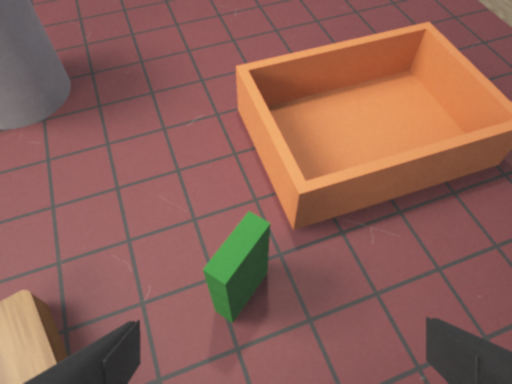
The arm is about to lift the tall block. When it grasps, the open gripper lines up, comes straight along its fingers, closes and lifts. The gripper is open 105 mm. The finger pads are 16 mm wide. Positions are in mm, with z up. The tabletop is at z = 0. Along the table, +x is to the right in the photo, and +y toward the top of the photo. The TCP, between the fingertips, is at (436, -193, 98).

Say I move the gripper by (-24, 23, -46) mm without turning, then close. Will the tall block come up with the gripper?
No.

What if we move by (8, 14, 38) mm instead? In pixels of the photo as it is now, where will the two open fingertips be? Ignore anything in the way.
(144, 264) and (485, 260)

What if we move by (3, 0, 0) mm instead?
(147, 341) and (432, 338)

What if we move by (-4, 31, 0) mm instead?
(143, 262) and (397, 259)

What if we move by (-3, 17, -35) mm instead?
(158, 320) and (382, 317)

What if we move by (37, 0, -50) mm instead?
(245, 366) and (465, 364)

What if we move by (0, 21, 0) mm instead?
(149, 286) and (412, 283)

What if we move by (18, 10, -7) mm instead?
(194, 319) and (459, 316)

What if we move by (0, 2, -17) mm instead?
(151, 346) and (409, 343)
